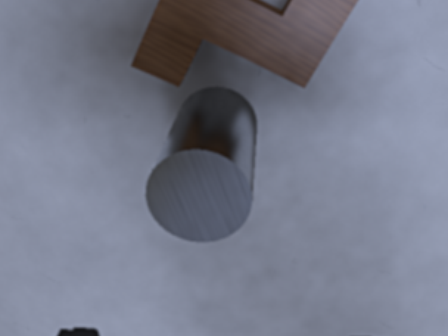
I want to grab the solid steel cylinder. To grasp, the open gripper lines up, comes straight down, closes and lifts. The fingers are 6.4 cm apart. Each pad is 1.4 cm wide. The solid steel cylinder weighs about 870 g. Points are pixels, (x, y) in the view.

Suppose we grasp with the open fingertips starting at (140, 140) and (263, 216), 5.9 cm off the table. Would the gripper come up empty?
No
